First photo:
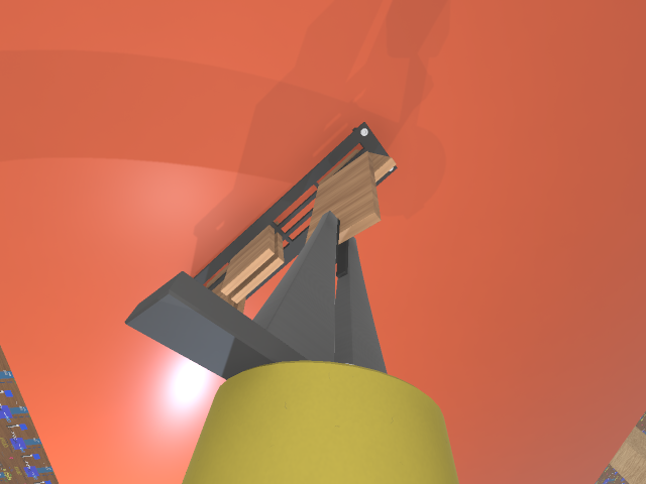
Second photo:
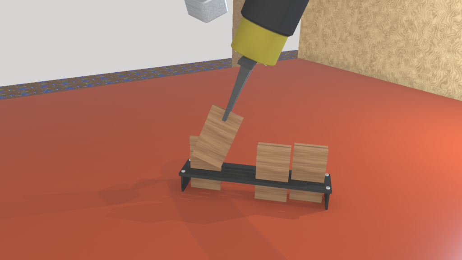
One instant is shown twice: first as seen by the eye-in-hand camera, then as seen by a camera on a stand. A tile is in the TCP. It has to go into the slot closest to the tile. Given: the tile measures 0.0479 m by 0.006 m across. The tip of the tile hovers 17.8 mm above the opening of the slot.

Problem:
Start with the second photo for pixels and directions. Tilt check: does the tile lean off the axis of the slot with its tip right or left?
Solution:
left

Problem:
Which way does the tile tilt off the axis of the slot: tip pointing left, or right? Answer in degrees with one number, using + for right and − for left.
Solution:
-21

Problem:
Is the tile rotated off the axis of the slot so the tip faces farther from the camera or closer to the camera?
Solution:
farther

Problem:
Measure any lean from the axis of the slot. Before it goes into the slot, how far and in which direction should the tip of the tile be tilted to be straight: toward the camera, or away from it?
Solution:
3° toward the camera
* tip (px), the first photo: x=343, y=172
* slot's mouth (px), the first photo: x=340, y=165
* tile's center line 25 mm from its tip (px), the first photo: x=343, y=186
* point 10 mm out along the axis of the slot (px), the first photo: x=343, y=166
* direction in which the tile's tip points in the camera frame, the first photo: [0.09, -0.61, 0.79]
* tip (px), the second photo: x=206, y=161
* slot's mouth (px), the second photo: x=204, y=171
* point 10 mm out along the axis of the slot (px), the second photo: x=204, y=165
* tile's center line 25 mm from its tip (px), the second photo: x=212, y=147
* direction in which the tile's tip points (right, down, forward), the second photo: [-0.38, 0.84, 0.39]
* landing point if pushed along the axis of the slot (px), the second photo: x=206, y=171
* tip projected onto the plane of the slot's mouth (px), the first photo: x=339, y=169
